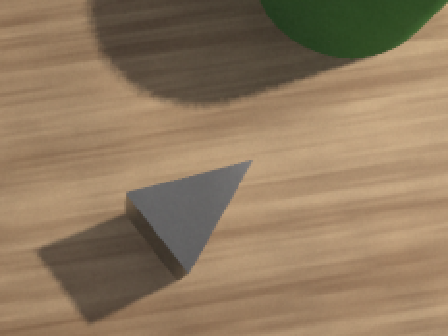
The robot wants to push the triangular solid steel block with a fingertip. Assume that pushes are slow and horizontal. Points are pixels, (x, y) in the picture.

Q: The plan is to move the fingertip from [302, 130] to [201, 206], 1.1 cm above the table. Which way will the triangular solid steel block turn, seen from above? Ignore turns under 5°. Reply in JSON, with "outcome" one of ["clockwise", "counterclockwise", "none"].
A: {"outcome": "none"}

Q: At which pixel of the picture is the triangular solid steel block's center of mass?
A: [183, 217]

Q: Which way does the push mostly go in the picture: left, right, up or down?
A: left
